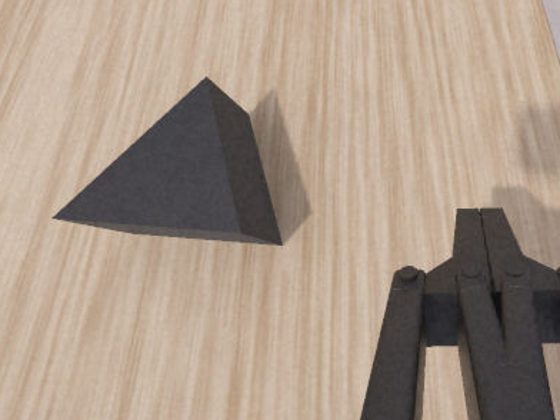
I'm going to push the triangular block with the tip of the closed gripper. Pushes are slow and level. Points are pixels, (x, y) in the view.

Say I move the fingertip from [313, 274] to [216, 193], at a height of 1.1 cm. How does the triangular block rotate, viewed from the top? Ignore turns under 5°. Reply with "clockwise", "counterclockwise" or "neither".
neither
